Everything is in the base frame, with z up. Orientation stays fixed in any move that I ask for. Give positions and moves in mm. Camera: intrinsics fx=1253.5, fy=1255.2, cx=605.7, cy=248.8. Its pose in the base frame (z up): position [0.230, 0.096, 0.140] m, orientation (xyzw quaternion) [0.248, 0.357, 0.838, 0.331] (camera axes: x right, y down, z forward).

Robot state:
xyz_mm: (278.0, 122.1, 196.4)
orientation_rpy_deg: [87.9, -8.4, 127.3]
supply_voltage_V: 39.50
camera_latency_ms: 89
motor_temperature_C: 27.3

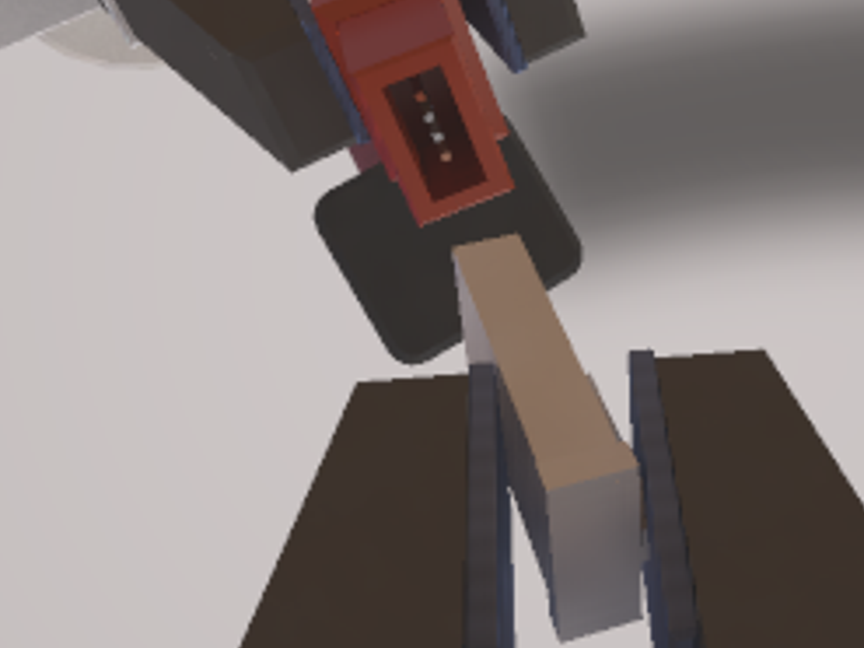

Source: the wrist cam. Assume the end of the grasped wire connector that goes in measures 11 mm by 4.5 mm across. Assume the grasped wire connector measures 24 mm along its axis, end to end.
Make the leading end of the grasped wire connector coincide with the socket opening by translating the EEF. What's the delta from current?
(18.6, 9.1, -1.4)
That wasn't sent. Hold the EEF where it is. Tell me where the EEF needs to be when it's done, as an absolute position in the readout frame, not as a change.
(278.0, 122.1, 196.4)
